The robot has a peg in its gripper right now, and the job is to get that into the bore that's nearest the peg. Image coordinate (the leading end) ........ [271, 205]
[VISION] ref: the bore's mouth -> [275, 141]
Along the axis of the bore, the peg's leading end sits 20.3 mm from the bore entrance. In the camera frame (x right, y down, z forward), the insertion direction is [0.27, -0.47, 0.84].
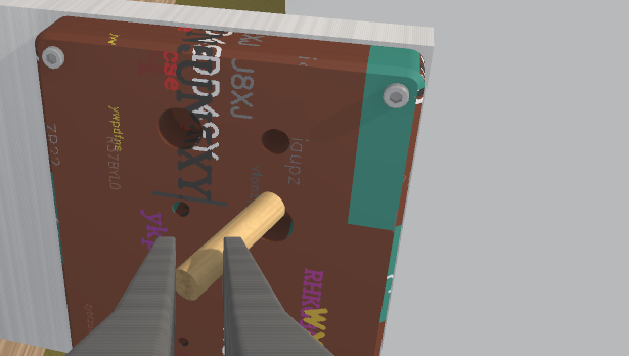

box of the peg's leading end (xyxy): [258, 191, 285, 219]
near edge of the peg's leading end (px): [275, 194]
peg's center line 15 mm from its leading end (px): [229, 243]
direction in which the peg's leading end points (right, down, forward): [0.59, -0.41, 0.70]
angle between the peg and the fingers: 35.9°
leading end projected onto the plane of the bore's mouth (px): [288, 155]
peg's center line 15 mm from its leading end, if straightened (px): [256, 250]

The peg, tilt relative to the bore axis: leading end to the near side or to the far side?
near side

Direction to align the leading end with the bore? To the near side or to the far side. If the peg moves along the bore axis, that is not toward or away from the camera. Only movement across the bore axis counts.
near side

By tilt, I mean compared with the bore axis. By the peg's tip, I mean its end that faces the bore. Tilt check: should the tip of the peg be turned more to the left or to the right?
left

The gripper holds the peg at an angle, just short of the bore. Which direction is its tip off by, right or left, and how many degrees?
Right, 19.5 degrees
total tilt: 20.3°
